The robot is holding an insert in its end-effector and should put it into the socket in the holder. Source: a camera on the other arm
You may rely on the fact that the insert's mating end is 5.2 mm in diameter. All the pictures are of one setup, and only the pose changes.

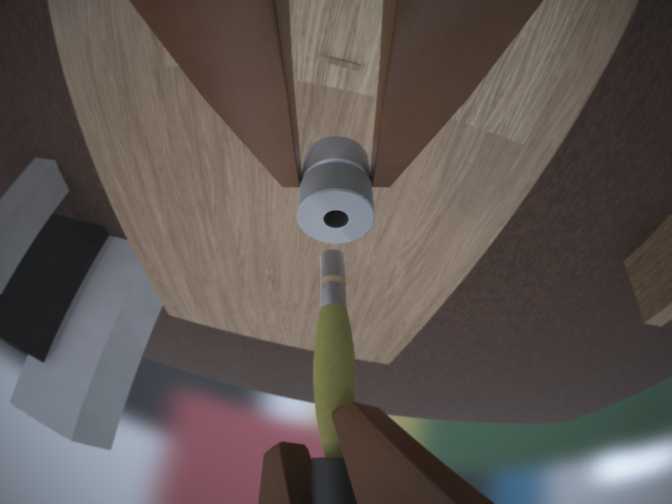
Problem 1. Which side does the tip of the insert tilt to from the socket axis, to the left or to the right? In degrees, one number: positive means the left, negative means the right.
1

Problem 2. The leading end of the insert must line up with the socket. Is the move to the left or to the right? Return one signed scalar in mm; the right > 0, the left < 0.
0.8

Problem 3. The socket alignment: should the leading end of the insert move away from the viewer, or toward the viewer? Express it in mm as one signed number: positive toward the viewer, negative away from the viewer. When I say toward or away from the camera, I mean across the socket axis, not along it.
-2.2
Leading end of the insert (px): (332,255)
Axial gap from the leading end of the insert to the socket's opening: 12.9 mm

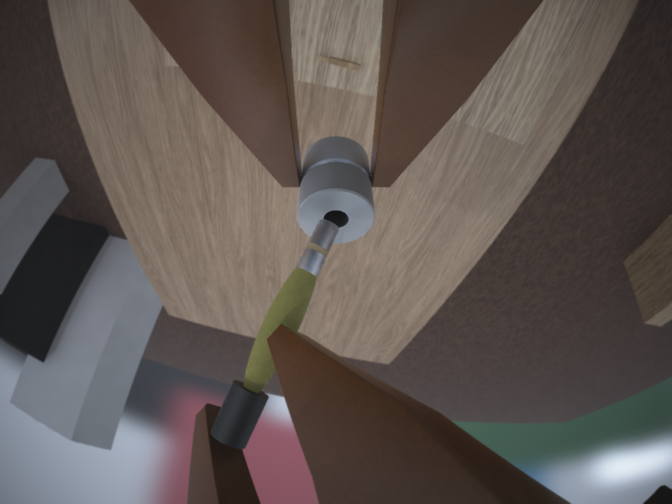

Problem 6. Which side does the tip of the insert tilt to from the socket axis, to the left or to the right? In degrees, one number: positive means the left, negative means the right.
-24

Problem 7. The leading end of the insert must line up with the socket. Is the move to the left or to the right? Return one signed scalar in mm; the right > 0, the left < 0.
1.6

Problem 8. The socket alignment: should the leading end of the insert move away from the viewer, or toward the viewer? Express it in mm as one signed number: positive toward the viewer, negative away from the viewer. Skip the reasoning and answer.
-2.3
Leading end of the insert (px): (329,225)
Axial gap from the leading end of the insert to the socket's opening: 4.0 mm

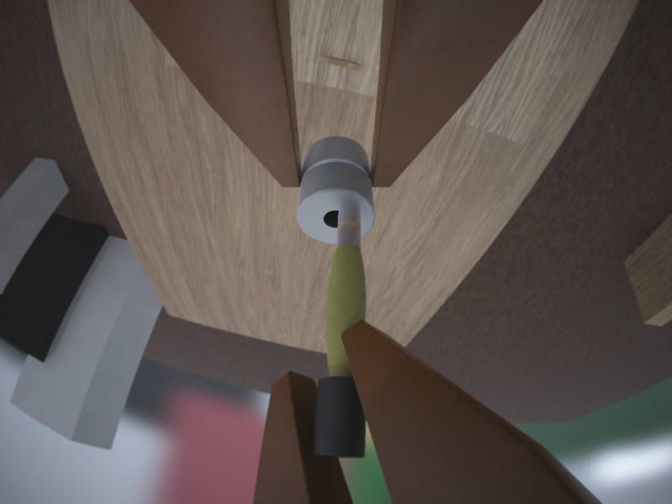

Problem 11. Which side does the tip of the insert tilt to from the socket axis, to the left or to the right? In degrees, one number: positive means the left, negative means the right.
-3

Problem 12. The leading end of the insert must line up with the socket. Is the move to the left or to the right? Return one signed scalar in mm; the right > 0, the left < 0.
-3.3

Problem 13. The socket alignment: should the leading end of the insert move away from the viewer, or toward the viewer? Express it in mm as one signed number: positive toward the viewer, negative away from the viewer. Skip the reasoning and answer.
-4.0
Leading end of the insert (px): (349,207)
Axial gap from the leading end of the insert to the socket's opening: 0.3 mm

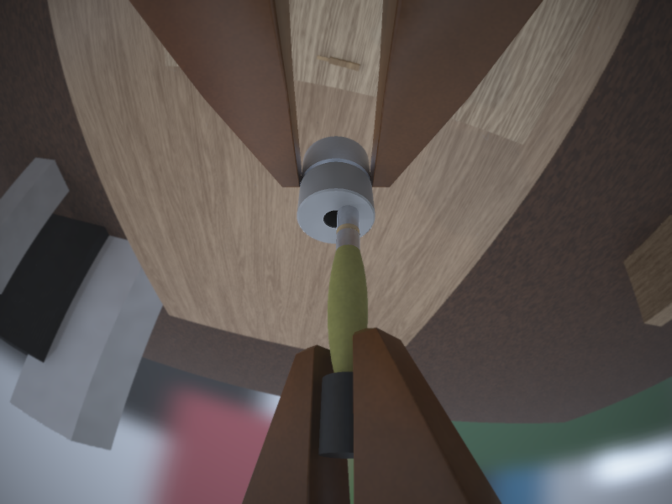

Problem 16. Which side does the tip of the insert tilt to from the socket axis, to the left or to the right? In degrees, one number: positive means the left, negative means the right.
-1

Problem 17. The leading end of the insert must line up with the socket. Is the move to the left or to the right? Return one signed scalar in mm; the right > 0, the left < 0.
-2.9

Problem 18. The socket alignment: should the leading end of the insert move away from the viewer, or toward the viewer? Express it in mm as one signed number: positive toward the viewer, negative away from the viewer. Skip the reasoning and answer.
-2.3
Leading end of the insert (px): (348,213)
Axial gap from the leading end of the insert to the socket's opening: 0.3 mm

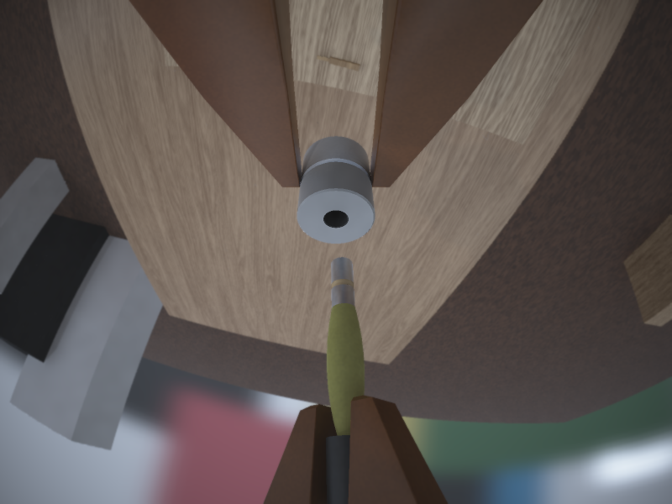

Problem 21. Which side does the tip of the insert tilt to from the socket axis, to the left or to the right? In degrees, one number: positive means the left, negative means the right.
1

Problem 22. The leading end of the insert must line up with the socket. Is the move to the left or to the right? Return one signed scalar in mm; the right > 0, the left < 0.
-1.3

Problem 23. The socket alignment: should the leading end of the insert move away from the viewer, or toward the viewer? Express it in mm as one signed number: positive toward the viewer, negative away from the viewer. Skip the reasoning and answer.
6.4
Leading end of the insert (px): (341,263)
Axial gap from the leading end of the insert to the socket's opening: 8.5 mm

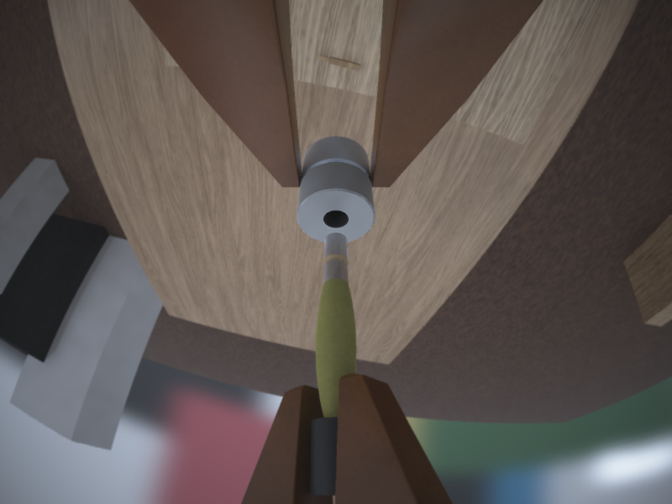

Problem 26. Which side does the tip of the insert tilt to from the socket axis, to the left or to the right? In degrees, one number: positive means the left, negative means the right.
0

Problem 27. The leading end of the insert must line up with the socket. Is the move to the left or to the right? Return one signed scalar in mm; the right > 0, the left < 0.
0.0

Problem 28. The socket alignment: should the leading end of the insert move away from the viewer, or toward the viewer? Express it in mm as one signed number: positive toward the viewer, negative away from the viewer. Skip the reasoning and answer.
0.0
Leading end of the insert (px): (336,239)
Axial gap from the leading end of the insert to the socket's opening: 6.6 mm

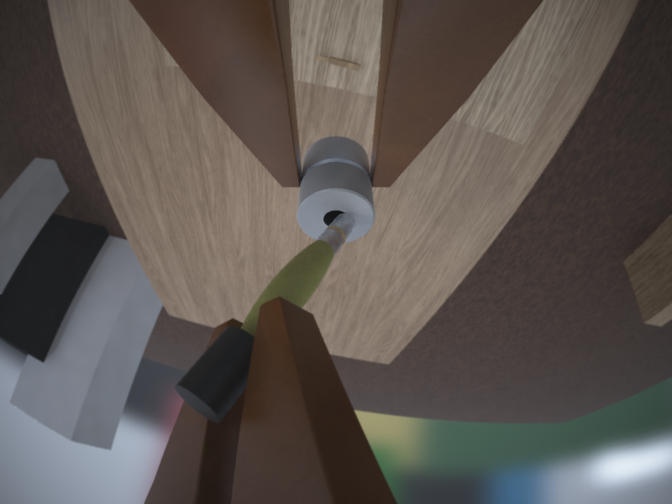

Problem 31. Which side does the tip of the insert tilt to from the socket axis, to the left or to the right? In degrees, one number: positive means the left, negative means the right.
-24

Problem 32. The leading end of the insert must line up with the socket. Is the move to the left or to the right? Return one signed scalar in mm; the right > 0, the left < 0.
-2.4

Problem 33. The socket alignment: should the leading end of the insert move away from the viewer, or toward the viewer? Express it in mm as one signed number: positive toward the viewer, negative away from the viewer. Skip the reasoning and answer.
-0.2
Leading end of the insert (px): (346,222)
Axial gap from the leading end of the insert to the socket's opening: 1.3 mm

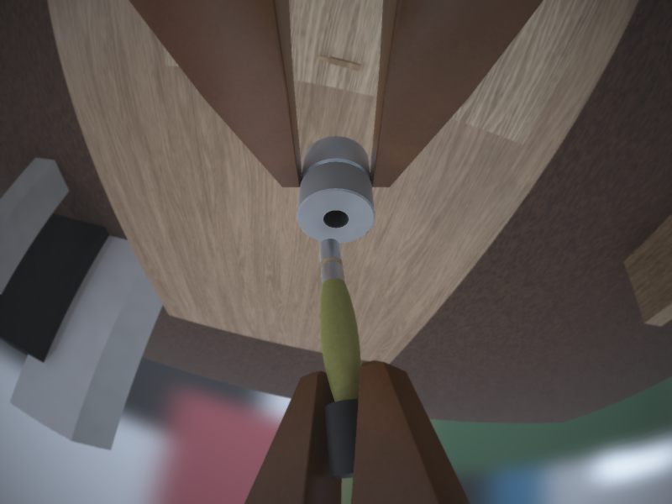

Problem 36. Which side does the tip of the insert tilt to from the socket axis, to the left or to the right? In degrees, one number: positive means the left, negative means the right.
5

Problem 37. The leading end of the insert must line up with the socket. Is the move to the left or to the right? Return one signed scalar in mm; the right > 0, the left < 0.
1.5

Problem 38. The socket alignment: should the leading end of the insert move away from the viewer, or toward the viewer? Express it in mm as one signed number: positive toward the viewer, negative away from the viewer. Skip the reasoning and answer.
5.6
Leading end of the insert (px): (329,245)
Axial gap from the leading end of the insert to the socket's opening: 3.6 mm
